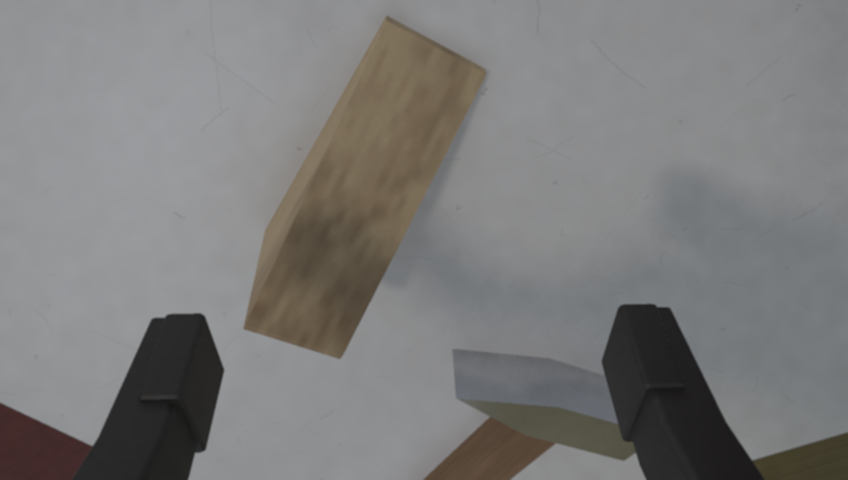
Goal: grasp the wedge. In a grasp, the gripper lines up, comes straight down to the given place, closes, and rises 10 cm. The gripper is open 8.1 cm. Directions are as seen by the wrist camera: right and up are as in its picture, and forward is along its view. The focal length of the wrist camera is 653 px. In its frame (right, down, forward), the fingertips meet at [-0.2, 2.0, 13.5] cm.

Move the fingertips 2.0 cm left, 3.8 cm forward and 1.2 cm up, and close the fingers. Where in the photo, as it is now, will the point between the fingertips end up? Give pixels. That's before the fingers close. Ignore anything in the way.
[339, 271]

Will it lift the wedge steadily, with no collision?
No.

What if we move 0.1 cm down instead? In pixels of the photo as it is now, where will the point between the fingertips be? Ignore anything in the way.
[413, 342]

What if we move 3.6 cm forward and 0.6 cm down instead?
[415, 341]

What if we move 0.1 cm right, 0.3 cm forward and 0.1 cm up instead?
[420, 329]

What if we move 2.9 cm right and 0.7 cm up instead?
[554, 304]
